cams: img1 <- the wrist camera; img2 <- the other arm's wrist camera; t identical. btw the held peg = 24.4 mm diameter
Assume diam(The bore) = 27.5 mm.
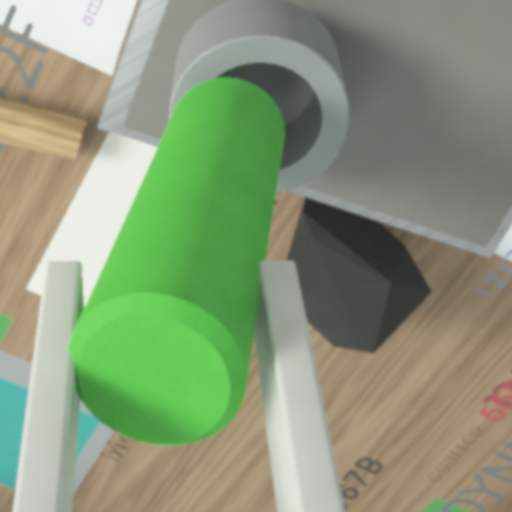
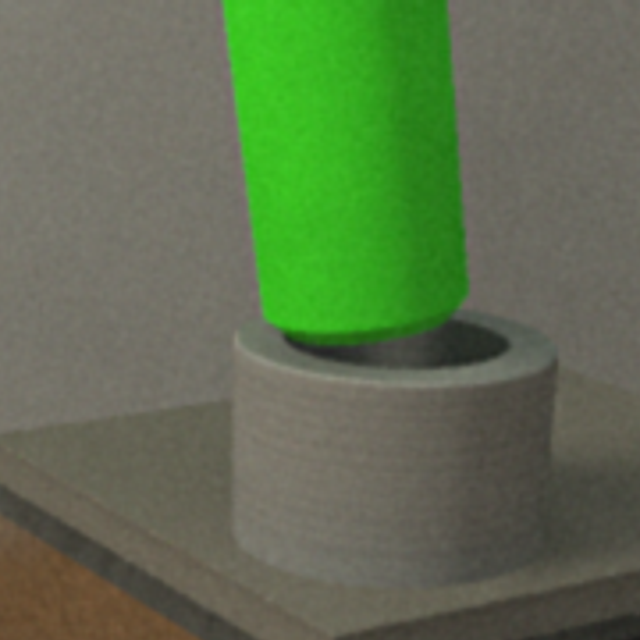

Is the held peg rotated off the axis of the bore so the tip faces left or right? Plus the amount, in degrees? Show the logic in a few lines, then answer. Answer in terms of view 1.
Tip at (228, 127)
50 mm back along its center line: (194, 240)
If it were straight, that would be at (225, 267)
The difference has a component of 30.2 px left
At about 5.93 px/mm, that's 30.2 / 5.93 = 5.1 mm
Its tail end leans asin(5.1 / 50) = 6° that way, so its tip points right
Answer: Right, 6 deg

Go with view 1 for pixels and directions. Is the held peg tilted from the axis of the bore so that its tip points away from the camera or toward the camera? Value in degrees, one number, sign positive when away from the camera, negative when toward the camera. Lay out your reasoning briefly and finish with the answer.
If it were straight, the held peg would be seen about 28° from end-on
It's seen about 23° from end-on
Its tail end leans 28 - 23 = 5° toward the camera, so its tip points away from the camera
Answer: 5
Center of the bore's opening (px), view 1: (258, 119)
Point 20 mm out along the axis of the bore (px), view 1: (260, 166)
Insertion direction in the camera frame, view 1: [0.09, -0.46, 0.88]
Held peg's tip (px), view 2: (367, 319)
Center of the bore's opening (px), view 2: (396, 339)
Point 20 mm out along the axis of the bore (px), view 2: (404, 163)
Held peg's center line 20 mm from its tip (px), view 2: (349, 138)
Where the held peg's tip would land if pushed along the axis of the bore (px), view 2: (366, 350)
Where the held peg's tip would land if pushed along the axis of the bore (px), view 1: (228, 120)
